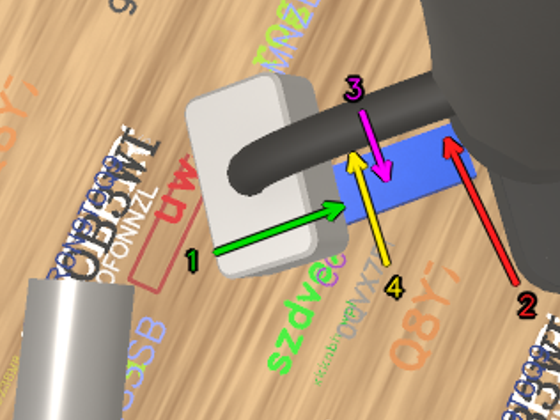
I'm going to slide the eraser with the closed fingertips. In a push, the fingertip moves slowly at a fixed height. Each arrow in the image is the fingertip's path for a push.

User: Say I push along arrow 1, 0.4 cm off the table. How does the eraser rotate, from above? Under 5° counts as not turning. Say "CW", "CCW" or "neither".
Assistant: neither
